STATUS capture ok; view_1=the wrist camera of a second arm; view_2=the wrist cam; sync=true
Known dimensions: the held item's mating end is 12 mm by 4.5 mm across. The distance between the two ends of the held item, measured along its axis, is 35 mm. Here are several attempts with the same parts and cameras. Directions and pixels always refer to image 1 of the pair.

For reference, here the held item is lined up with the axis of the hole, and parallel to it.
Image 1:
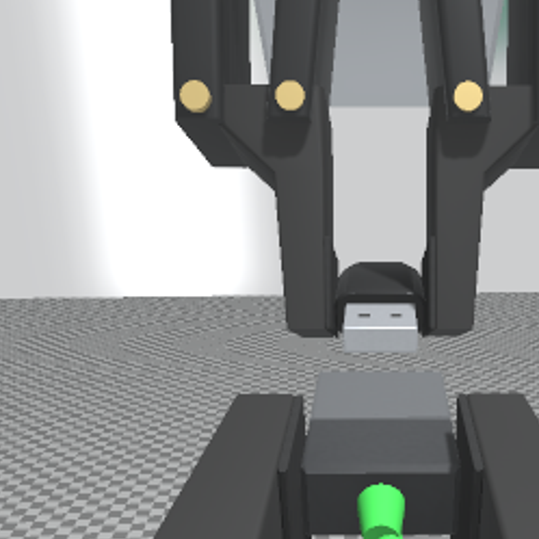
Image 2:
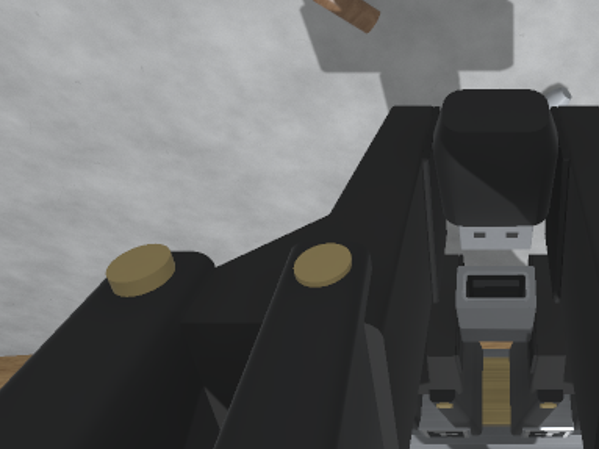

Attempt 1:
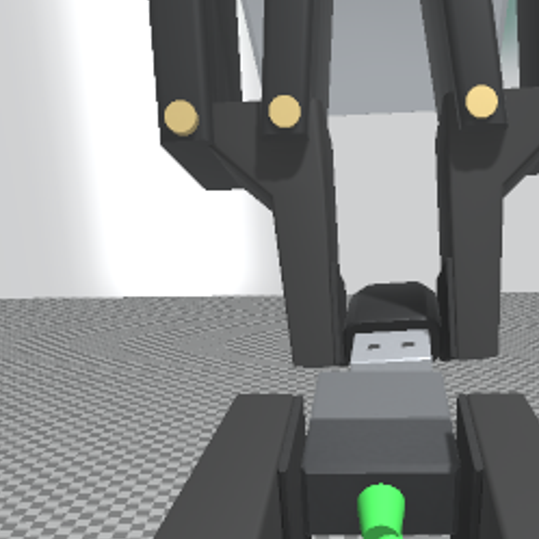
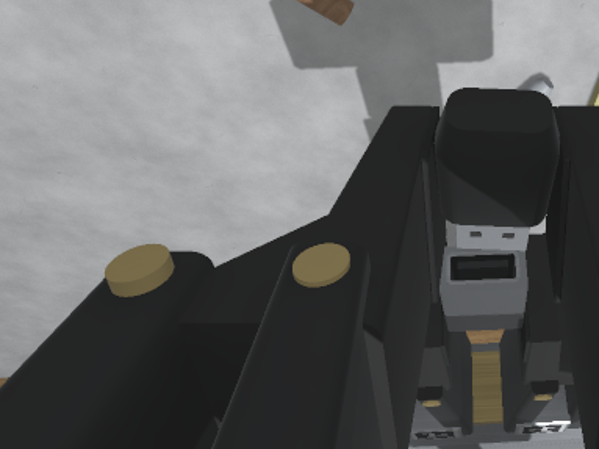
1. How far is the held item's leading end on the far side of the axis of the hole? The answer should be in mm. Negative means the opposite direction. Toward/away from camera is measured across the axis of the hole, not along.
0.8
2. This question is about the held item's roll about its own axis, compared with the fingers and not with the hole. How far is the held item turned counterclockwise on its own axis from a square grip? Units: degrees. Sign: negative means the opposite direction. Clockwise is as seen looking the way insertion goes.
-2
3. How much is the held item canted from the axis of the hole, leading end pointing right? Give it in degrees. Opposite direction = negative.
-2
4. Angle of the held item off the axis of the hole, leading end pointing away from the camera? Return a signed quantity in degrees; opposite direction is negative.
0
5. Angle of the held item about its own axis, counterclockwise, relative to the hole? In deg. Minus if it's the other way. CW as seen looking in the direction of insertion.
-4
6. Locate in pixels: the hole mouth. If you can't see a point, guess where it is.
[380, 401]
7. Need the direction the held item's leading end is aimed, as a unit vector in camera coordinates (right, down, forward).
[-0.01, 0.45, -0.90]

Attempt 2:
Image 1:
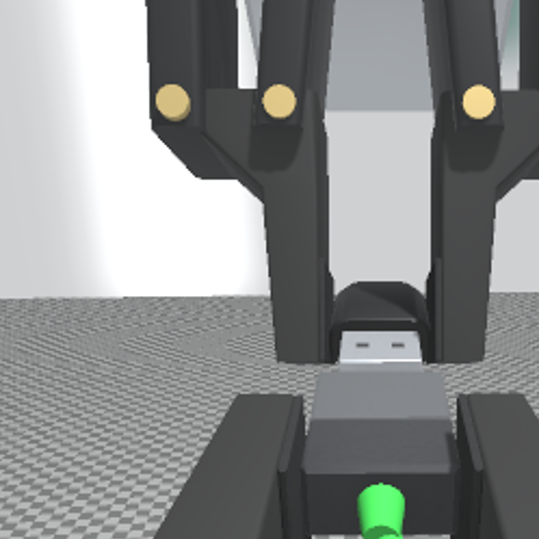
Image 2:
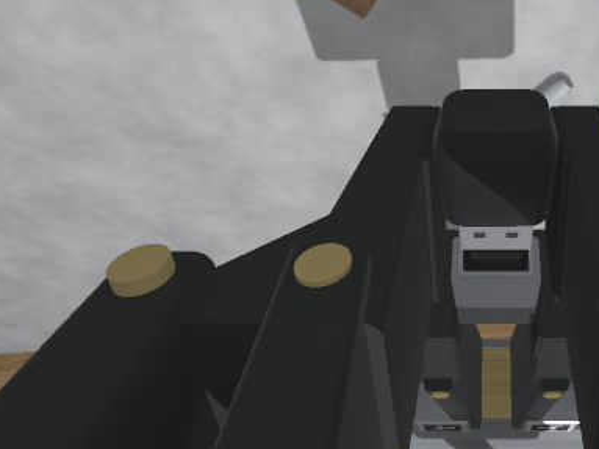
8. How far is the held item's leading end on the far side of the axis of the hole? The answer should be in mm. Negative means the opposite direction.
0.0
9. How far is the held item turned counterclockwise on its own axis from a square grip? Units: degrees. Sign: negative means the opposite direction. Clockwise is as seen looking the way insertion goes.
0
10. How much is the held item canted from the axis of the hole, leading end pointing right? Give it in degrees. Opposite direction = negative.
0
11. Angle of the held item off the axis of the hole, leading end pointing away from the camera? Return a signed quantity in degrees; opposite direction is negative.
0
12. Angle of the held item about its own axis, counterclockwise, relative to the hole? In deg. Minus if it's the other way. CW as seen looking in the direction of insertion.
0
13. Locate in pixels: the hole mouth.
[380, 401]
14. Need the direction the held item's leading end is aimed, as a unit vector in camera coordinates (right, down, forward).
[0.02, 0.45, -0.89]

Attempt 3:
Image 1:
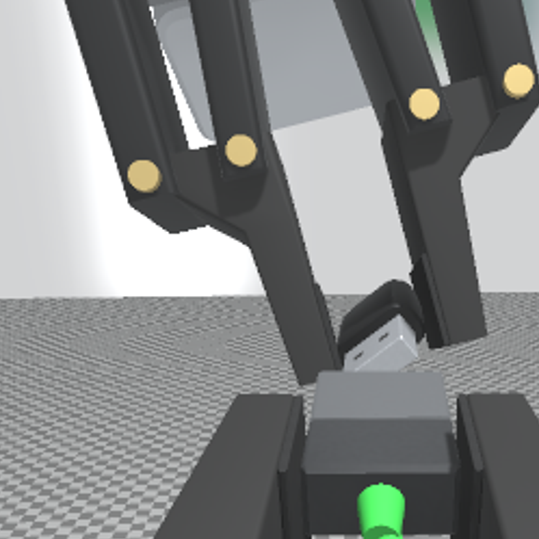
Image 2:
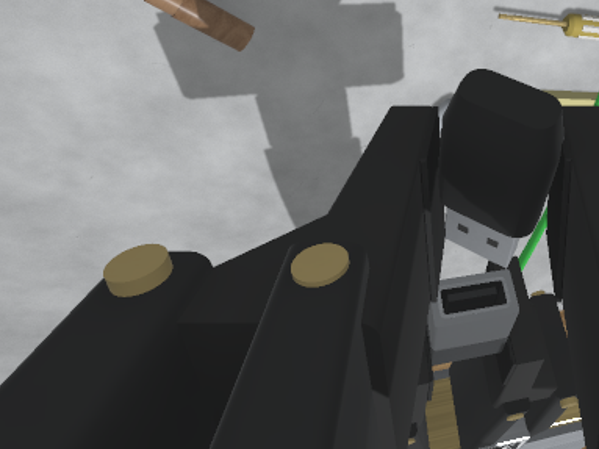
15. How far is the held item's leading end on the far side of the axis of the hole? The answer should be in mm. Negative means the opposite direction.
2.6
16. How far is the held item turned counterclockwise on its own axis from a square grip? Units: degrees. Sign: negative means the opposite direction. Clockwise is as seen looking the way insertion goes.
-25
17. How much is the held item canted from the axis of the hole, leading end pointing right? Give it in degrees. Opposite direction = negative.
0
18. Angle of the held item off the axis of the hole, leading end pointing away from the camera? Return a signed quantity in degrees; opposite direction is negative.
-3
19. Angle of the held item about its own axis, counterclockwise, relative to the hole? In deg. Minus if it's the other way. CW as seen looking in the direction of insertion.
-38
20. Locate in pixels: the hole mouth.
[380, 401]
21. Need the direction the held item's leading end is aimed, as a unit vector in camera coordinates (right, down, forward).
[0.01, 0.40, -0.92]

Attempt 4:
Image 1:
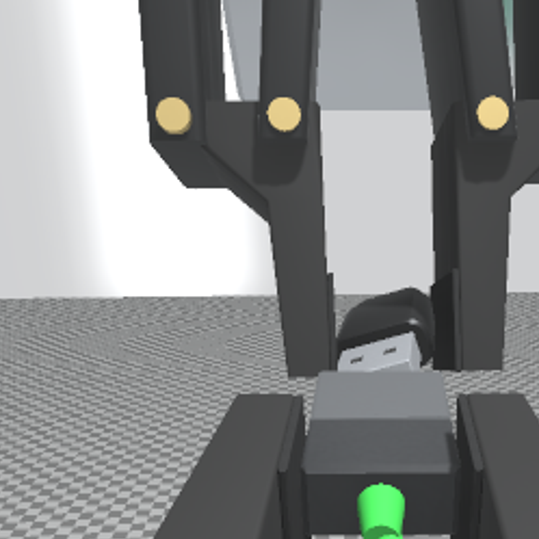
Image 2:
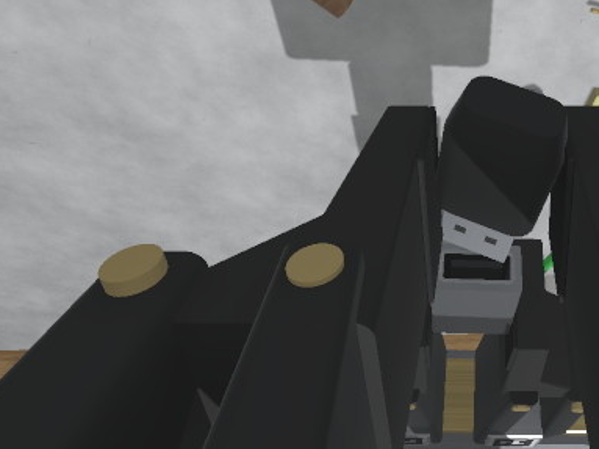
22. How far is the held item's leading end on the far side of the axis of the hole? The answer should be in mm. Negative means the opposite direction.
1.2
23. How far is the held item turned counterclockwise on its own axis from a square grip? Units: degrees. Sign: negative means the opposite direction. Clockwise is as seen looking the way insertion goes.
-18
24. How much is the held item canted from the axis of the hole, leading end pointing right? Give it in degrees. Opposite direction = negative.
-5
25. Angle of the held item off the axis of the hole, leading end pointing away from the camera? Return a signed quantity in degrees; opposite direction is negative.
-1
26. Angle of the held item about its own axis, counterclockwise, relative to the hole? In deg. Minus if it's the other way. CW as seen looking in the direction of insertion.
-18
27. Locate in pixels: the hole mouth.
[380, 401]
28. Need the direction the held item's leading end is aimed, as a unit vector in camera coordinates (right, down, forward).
[-0.07, 0.43, -0.90]
